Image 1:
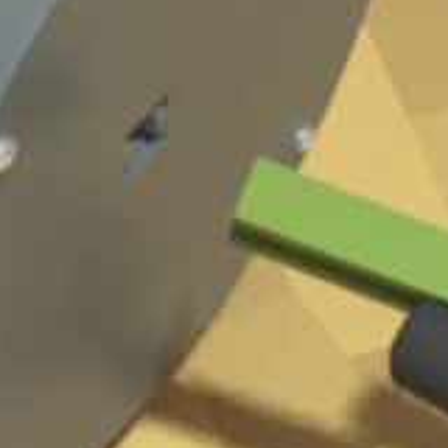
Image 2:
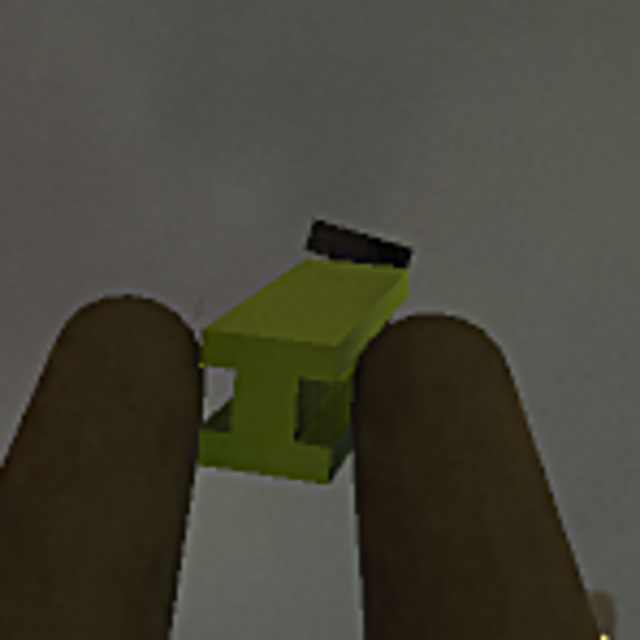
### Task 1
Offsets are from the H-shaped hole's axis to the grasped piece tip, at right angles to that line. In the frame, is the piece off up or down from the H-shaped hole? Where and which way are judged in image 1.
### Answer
down
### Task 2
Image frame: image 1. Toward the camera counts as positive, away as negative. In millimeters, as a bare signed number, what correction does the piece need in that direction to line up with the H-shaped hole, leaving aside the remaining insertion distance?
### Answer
2.3
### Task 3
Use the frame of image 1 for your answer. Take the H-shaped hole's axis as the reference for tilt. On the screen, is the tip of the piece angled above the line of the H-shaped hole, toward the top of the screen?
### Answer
No
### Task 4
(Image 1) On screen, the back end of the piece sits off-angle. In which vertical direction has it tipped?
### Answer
Up
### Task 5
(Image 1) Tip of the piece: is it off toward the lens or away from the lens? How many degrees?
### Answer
Toward the lens, 13°
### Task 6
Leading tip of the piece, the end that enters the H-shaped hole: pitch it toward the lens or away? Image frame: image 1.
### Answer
Away
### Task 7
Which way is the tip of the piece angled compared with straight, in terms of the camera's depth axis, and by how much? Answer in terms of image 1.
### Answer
Toward the camera, 13°
